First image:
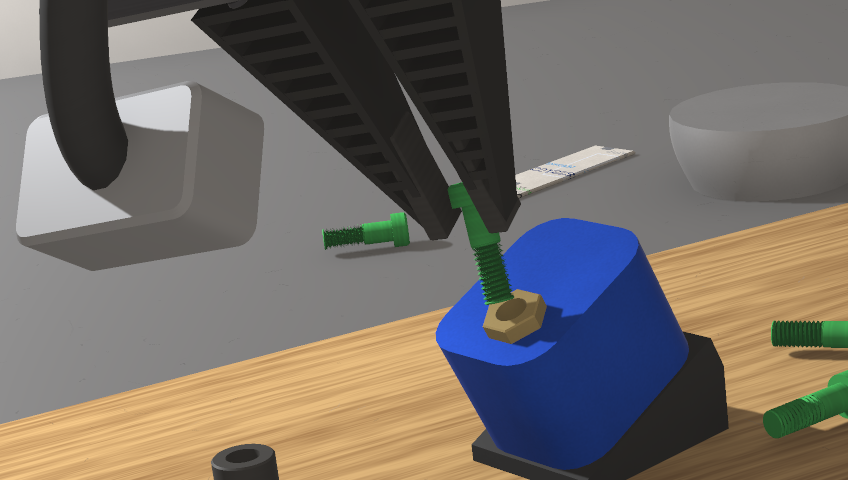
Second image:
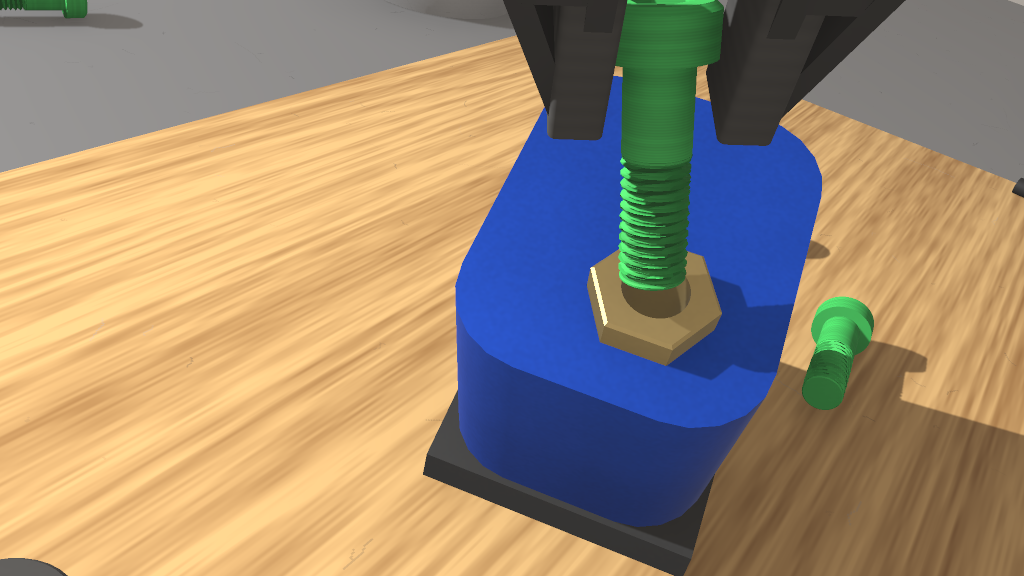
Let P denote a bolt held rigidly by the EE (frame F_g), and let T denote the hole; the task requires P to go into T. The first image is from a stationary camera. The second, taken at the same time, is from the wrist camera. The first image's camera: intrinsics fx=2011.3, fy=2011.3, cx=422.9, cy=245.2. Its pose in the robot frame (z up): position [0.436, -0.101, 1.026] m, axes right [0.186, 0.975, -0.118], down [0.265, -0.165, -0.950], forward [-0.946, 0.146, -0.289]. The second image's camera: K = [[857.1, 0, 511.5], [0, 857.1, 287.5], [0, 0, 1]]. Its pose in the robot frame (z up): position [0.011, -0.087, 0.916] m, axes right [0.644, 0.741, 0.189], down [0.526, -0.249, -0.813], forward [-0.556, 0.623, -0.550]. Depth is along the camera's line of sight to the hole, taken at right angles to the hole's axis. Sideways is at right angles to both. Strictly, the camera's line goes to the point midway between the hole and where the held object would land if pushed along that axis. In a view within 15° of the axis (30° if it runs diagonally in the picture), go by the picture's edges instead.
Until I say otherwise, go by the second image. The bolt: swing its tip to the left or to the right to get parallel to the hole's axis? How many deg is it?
Left, 14°
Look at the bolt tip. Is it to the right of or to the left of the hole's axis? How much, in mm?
Left, 0.9 mm
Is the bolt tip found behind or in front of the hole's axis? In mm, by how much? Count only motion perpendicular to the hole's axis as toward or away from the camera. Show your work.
The second image: tip at (651, 277), hole at (656, 288)
The first image: tip at (499, 301), hole at (511, 309)
Let g be the gap along the axis, d the offset away from the second image's camera, and s the offset to the right in the second image
s ≈ -0.9 mm
In the second image it looks 1.1 mm out along the axis: 0.57 g + 0.82 d + 0.01 s = 1.1
In the first image it looks 3.1 mm out along the axis: 0.83 g + 0.3 d - 0.46 s = 3.1
Solving: g = 3.7 mm, d = -1.2 mm
Final answer: In front, 1.2 mm
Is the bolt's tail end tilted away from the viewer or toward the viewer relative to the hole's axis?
Away
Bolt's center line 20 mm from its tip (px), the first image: (481, 224)
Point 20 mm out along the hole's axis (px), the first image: (479, 250)
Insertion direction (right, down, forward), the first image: [0.42, 0.75, 0.51]
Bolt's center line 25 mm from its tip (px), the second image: (659, 61)
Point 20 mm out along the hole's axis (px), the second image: (691, 182)
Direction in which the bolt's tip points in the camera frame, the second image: [0.04, 0.90, 0.44]
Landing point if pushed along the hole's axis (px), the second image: (646, 294)
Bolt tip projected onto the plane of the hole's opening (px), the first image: (505, 312)
